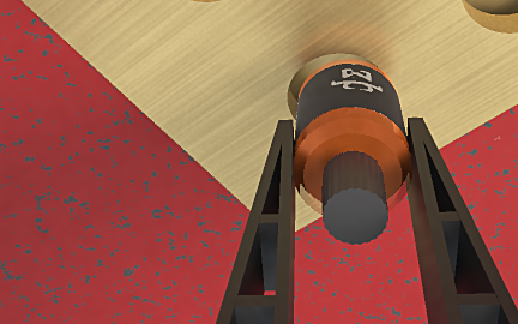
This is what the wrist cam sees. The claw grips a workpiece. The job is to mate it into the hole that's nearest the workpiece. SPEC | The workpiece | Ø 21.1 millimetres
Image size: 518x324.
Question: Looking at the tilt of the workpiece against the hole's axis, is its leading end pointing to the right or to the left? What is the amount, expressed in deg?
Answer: right, 1°
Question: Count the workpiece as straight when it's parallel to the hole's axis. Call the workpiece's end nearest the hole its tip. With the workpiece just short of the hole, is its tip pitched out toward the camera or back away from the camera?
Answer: Back away from the camera
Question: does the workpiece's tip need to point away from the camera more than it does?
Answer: no
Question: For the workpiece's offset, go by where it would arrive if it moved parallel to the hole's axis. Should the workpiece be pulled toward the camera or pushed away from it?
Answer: pushed
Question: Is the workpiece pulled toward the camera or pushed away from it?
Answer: pulled
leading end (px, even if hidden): (347, 101)
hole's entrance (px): (338, 97)
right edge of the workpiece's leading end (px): (388, 99)
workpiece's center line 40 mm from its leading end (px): (354, 207)
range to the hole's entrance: 16.6 cm
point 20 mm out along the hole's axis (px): (342, 155)
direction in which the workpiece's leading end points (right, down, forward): [0.06, -0.36, 0.93]
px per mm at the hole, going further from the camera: 3.8
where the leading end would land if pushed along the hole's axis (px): (346, 87)
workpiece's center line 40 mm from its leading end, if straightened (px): (359, 239)
